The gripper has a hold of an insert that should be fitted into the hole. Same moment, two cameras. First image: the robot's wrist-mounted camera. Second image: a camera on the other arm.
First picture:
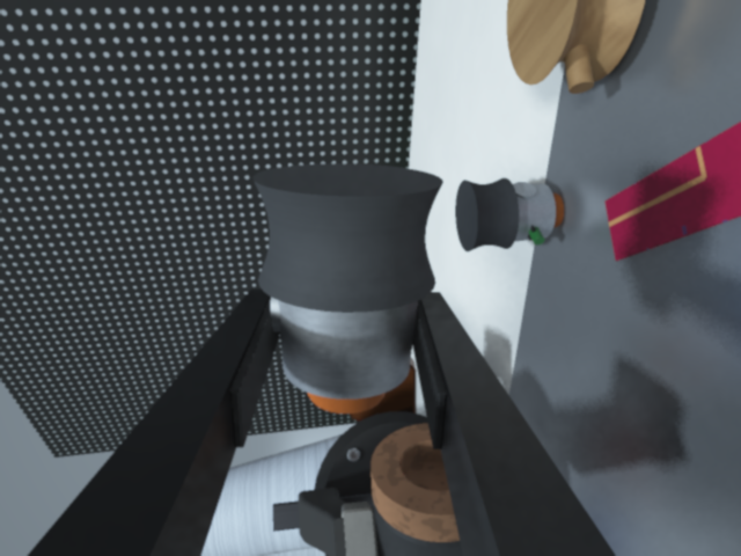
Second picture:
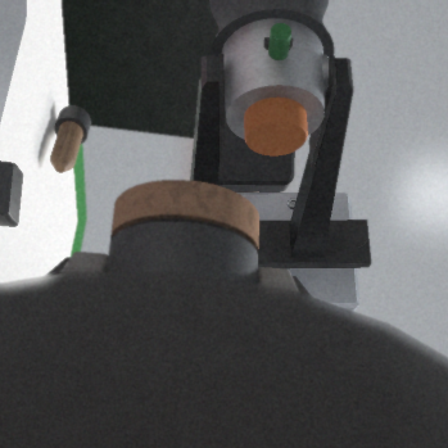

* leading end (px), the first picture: (346, 391)
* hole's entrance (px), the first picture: (436, 463)
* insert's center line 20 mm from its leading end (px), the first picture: (347, 297)
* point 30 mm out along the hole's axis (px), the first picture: (437, 348)
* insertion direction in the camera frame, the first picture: [0.04, 0.94, 0.35]
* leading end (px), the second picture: (276, 139)
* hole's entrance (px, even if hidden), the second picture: (187, 216)
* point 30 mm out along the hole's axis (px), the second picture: (196, 96)
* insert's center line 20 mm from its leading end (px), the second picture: (272, 70)
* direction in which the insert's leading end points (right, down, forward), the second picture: [0.03, 0.95, -0.31]
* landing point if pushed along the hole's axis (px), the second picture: (273, 239)
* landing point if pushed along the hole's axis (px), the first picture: (353, 497)

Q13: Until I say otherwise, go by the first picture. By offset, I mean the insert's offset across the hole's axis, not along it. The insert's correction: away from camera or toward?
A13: Away from the camera.

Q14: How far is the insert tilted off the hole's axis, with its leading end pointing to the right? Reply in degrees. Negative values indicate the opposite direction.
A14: -4

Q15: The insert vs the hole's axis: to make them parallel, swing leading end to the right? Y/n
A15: yes

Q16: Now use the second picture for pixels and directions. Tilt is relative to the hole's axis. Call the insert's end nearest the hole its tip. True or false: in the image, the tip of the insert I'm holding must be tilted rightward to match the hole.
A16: False

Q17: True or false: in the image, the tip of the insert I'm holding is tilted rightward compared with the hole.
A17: True
